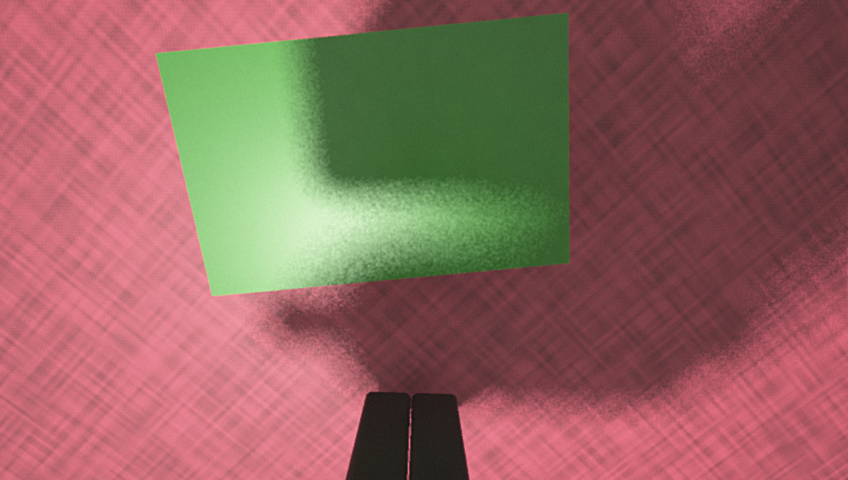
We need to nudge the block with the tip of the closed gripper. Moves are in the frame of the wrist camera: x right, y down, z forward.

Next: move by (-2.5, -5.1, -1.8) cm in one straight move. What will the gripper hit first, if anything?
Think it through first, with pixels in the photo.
Path of the gripper's tip: (410, 415) to (267, 183)
Height above the table: 0.8 cm to 1.5 cm
After 3.3 cm, a finger hits the block at (275, 289).
Answer: The block
